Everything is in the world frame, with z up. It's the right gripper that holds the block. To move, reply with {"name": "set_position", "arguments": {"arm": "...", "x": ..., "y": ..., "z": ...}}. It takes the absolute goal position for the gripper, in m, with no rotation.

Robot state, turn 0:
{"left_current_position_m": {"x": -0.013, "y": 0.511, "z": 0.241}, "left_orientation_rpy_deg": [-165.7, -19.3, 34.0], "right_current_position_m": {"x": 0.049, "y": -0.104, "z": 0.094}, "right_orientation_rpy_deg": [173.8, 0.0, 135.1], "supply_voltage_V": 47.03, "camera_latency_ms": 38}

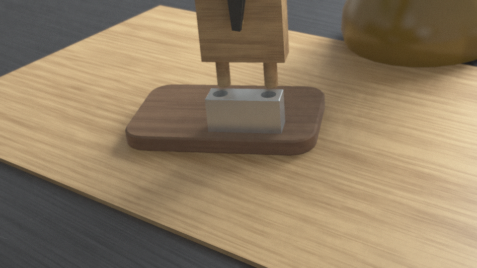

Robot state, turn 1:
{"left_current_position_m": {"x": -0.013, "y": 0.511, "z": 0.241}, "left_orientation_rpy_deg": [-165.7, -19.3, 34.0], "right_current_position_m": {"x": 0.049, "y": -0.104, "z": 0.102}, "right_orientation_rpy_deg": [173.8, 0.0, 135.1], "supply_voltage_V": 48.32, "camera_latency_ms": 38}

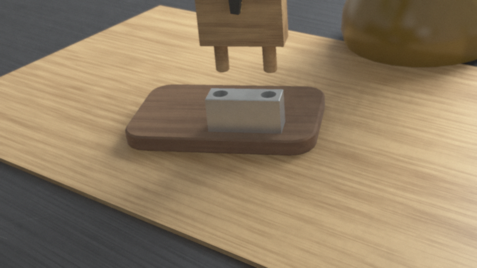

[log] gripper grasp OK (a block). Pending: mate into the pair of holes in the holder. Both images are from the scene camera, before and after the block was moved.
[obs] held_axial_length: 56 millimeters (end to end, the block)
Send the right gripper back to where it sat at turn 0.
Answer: {"name": "set_position", "arguments": {"arm": "right", "x": 0.049, "y": -0.104, "z": 0.094}}
